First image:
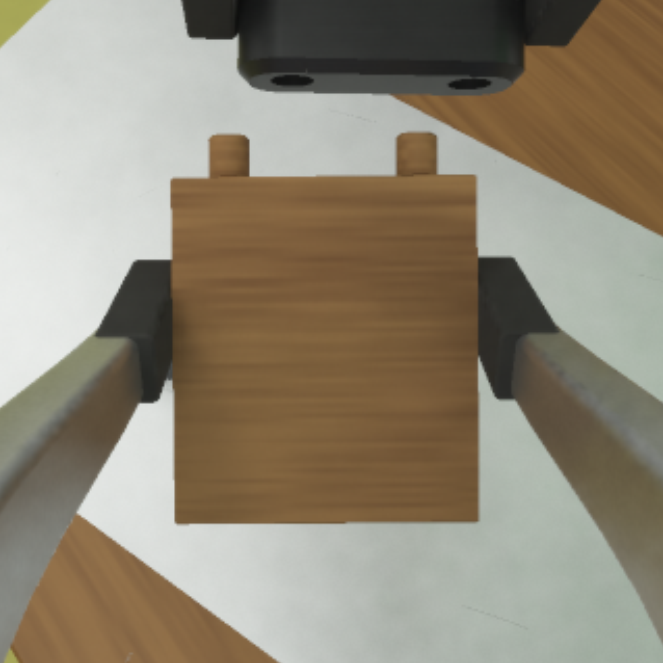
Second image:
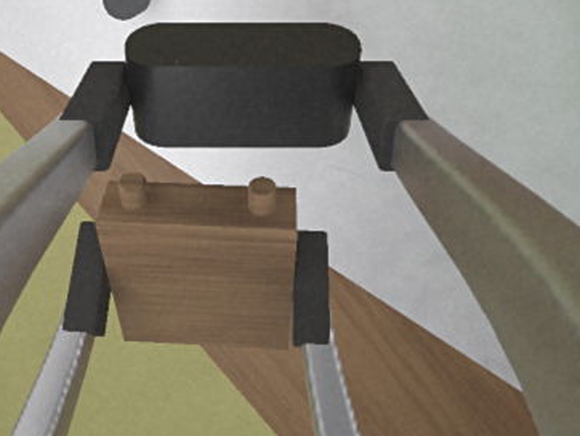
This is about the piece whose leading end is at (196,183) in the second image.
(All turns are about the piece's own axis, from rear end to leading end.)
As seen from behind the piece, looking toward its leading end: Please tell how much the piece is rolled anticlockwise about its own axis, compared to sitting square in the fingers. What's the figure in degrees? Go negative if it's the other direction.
0
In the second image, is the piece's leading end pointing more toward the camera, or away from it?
Toward
